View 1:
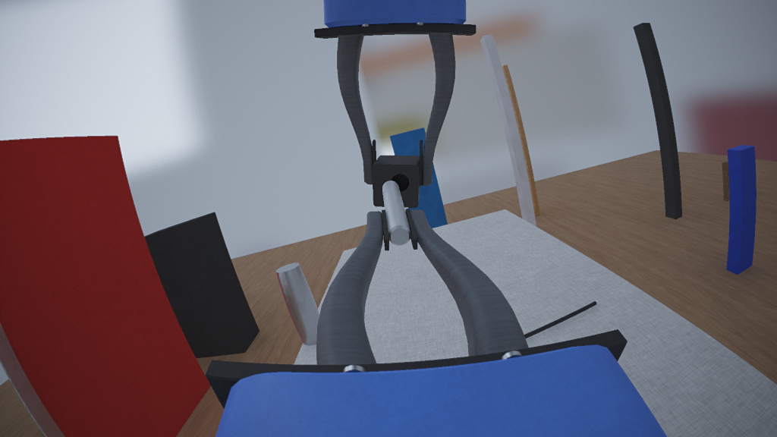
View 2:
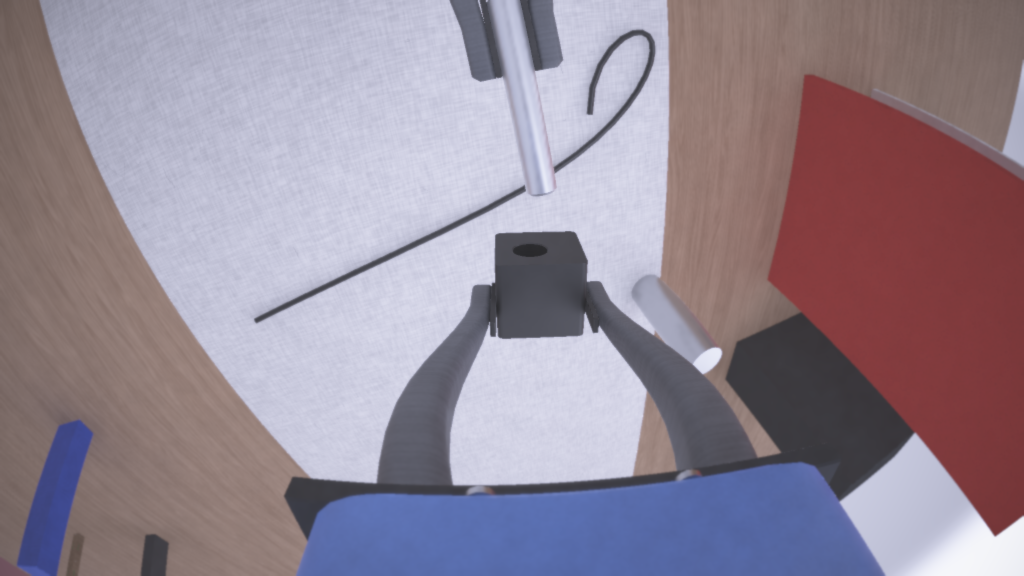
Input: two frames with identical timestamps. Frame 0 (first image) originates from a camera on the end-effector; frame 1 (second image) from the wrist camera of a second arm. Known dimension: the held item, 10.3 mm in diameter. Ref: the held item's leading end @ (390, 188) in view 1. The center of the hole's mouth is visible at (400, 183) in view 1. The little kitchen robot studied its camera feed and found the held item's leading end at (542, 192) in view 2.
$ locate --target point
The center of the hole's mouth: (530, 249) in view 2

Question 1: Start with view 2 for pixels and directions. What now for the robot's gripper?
Tilt the held item's tail end 10° right, pivoting on its tip. Shift the held item 4.2 mm left and 3.0 mm to the far side. Then slide it straight in.
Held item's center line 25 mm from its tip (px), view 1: (393, 202)
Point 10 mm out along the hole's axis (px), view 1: (398, 187)
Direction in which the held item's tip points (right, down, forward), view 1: [-0.06, -0.41, 0.91]
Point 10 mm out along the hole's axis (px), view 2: (529, 223)
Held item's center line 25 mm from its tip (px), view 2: (528, 119)
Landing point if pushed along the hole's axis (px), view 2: (542, 252)
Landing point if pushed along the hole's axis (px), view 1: (394, 178)
